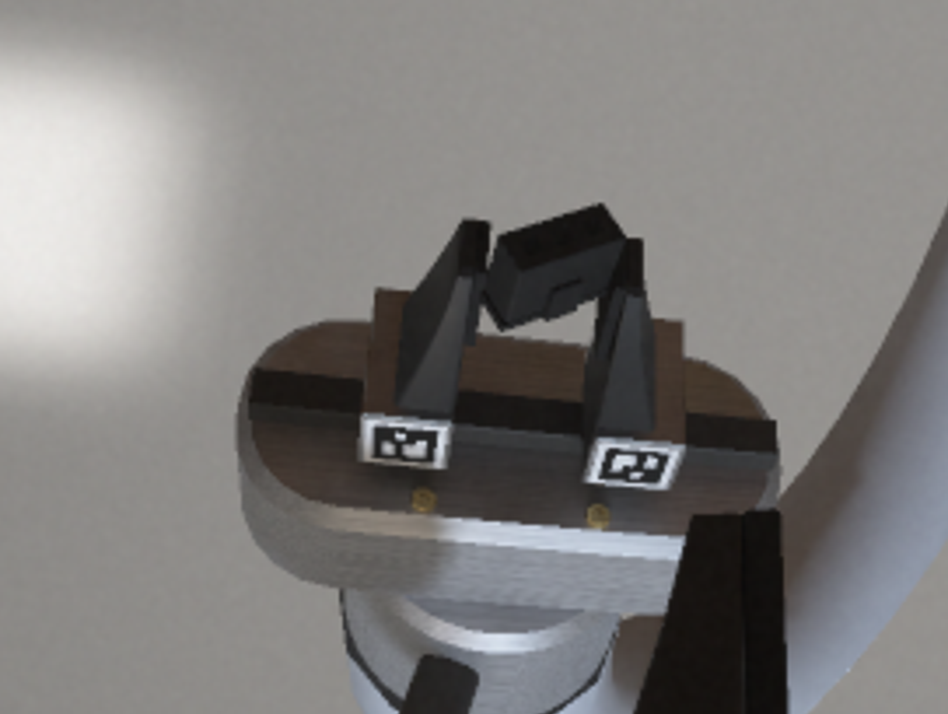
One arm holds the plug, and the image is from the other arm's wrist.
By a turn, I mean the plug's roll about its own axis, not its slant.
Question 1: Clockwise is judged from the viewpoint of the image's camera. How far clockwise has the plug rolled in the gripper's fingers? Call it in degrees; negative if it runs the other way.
-32

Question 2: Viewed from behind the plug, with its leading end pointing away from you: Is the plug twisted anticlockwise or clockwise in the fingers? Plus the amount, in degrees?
clockwise, 32°

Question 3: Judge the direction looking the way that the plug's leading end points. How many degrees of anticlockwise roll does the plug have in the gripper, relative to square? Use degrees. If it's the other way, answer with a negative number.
-32

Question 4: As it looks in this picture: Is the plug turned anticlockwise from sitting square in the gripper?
yes
